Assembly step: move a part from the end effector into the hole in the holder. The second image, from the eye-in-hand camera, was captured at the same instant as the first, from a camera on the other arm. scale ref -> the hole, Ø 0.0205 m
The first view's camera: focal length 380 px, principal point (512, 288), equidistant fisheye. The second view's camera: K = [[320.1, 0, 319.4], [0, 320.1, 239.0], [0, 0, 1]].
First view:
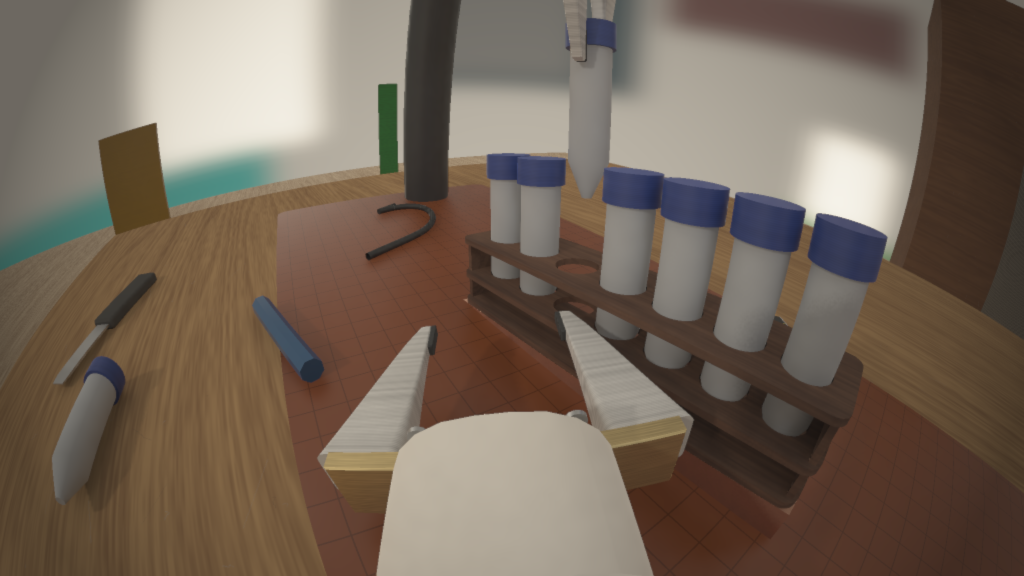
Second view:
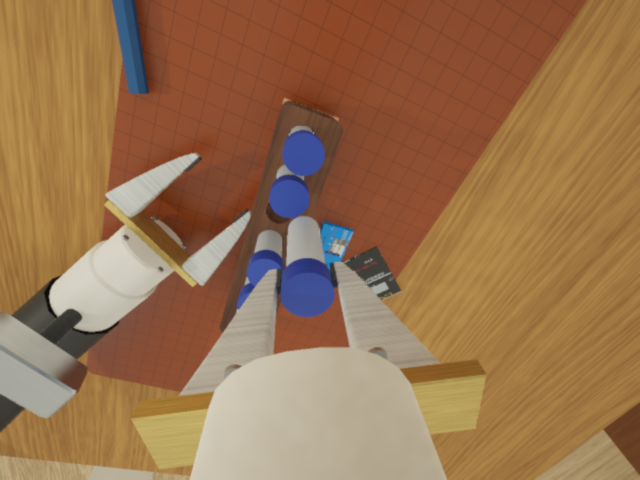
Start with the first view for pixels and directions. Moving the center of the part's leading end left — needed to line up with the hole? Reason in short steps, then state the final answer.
Tip at (586, 197), hole at (577, 265)
Gap along the axis ≈ 28.7 mm
Pushed straight in, it lands at (583, 253)
Its miss has a component of 4.9 px right
Scale that way ≈ 2.07 px/mm
Offset = 4.9 / 2.07 = 2.4 mm
Final answer: yes
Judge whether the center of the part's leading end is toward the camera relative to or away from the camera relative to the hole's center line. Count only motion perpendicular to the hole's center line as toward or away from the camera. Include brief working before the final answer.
The first view: tip at (586, 197), hole at (577, 265)
The second view: tip at (303, 219), hole at (279, 211)
Let g be the gap along the axis, d the offset away from the first view's camera, and s the offset to the right in the first view
s ≈ 2.4 mm
In the first view it looks 33.0 mm out along the axis: 0.94 g + 0.35 d = 33.0
In the second view it looks 16.1 mm across the axis (right is positive): 0.84 d + 0.54 s = 16.1
Solving: g = 28.5 mm, d = 17.6 mm
Final answer: away
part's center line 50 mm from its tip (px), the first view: (590, 93)
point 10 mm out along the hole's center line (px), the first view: (578, 244)
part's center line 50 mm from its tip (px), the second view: (305, 256)
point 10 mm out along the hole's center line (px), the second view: (279, 216)
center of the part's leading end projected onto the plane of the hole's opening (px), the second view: (302, 204)
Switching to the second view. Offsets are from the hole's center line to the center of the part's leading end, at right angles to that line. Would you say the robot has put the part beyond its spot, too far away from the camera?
No
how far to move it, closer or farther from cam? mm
farther, 5.8 mm
